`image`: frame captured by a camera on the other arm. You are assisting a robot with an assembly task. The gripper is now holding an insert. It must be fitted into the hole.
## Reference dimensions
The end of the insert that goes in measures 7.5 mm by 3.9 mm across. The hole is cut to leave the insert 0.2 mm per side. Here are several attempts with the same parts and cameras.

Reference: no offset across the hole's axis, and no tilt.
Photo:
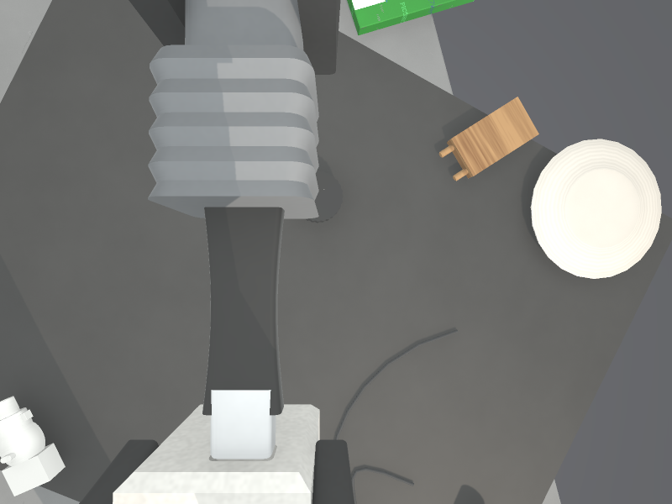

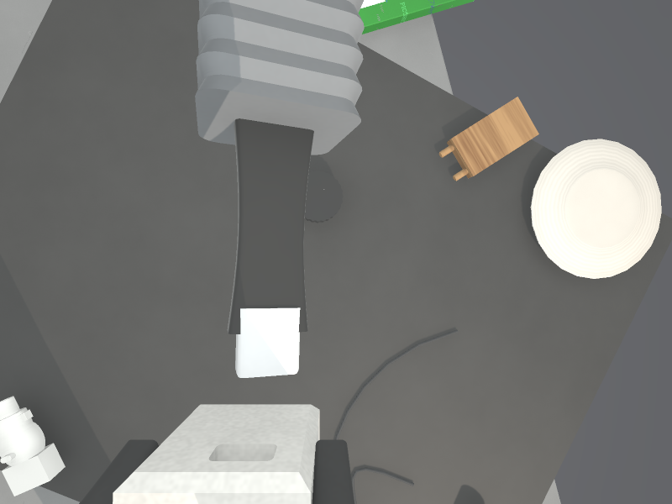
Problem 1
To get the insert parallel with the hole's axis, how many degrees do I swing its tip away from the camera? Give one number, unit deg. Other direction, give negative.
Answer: -1
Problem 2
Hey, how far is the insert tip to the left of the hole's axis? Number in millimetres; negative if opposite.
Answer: -2.7
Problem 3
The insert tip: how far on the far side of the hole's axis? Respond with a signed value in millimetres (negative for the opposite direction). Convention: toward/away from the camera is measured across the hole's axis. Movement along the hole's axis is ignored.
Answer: -0.9
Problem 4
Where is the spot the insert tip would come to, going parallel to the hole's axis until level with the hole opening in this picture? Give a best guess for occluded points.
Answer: (266, 453)
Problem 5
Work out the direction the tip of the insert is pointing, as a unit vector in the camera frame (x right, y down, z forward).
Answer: [-0.03, 1.00, -0.01]

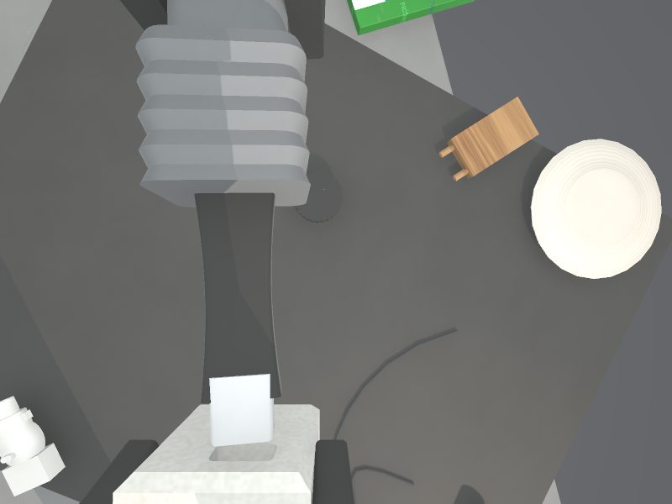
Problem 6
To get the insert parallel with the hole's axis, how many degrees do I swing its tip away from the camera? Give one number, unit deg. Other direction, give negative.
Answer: 0
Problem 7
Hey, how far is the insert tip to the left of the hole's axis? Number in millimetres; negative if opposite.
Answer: 0.0
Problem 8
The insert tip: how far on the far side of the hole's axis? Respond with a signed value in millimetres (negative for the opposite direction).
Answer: 0.1
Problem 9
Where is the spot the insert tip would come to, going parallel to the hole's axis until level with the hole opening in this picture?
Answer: (243, 451)
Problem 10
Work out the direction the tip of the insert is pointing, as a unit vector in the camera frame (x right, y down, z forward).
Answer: [0.03, 1.00, -0.01]

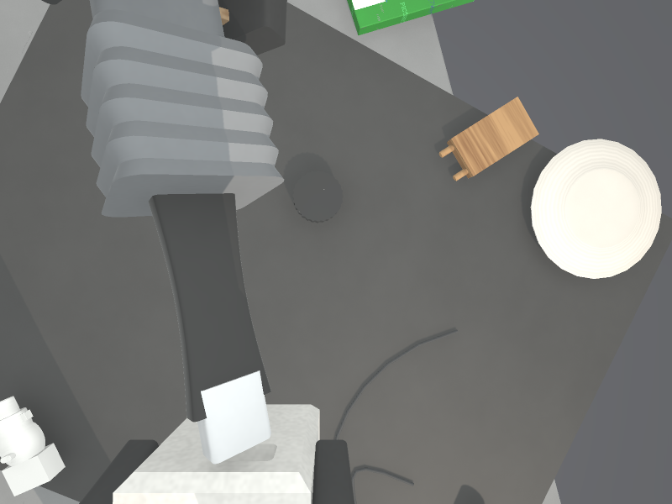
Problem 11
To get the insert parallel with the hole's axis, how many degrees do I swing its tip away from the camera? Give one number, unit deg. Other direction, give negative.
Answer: 3
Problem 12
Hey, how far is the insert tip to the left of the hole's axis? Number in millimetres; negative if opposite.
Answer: 0.6
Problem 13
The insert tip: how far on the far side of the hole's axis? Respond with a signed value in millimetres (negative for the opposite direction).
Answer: -2.0
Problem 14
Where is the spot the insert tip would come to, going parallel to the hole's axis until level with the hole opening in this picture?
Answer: (238, 461)
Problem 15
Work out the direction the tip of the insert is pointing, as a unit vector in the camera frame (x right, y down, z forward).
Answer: [0.19, 0.98, -0.03]

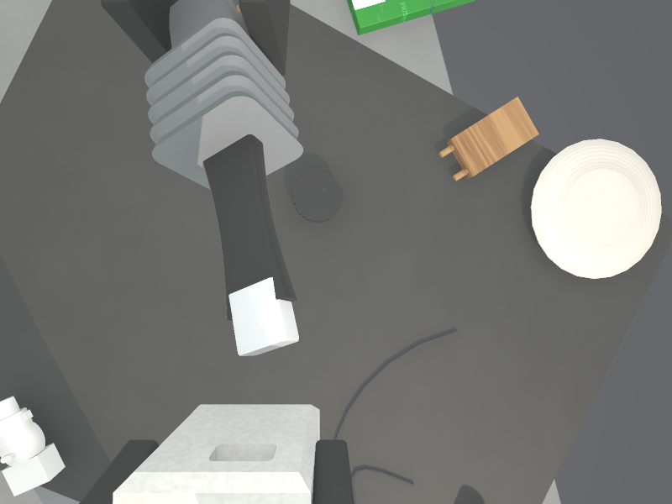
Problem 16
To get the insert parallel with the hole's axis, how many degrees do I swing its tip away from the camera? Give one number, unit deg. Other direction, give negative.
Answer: 21
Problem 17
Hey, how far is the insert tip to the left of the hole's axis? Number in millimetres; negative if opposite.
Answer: -3.0
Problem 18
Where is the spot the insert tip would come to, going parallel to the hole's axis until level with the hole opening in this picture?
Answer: (268, 450)
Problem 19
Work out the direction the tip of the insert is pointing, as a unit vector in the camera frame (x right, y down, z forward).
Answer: [0.25, 0.91, -0.33]

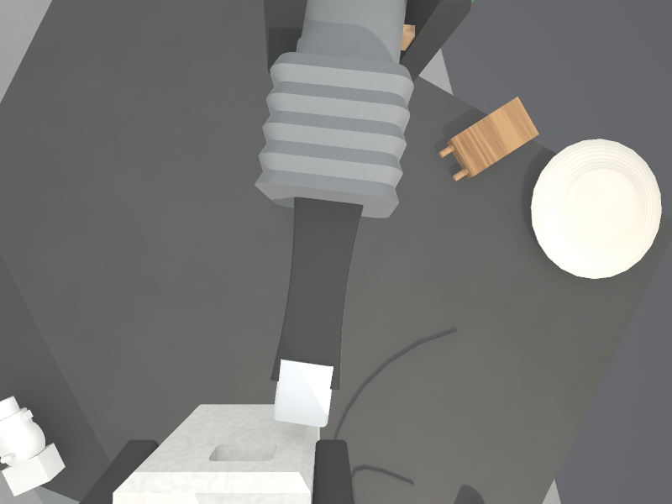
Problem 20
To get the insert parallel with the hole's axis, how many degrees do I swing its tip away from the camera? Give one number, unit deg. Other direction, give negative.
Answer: -1
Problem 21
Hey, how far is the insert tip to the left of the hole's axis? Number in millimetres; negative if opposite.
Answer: -7.4
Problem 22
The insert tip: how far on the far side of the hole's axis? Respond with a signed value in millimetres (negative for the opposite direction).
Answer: 3.9
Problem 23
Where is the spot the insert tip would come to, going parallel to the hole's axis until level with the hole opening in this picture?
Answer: (300, 433)
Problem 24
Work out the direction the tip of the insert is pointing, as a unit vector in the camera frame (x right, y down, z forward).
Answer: [-0.13, 0.99, -0.02]

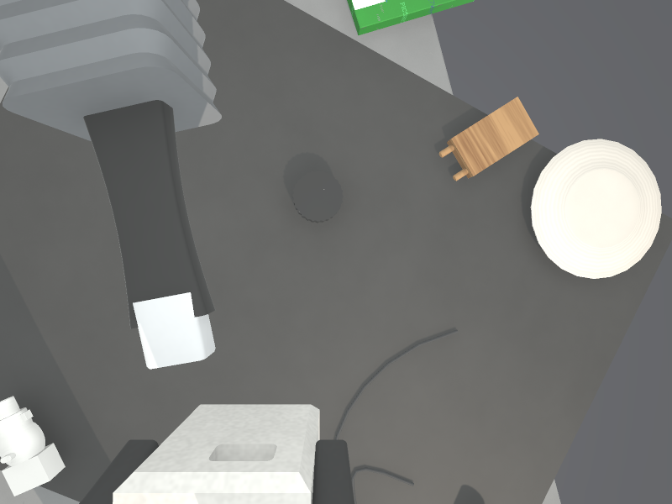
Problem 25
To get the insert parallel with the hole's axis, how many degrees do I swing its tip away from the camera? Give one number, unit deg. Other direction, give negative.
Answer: -1
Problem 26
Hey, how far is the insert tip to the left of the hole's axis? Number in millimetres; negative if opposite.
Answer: 7.3
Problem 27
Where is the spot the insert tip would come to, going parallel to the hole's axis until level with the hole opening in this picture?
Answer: (181, 455)
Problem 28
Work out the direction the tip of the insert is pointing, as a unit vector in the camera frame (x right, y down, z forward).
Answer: [0.19, 0.98, 0.05]

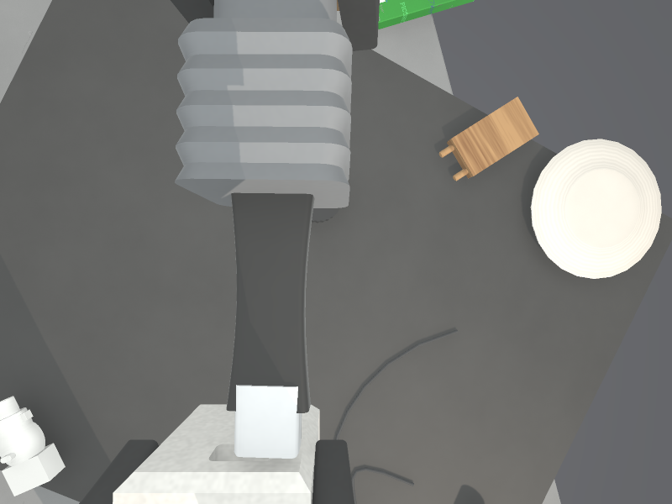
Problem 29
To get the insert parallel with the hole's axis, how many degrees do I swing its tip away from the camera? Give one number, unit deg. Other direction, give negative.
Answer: -1
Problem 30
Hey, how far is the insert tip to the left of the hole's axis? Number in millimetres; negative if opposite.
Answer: -2.9
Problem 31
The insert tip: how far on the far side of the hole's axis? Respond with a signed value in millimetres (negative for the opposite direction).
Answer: -2.8
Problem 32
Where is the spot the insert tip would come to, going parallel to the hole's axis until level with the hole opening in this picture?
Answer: (268, 461)
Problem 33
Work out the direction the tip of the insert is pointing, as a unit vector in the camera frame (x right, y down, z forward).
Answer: [-0.02, 1.00, -0.01]
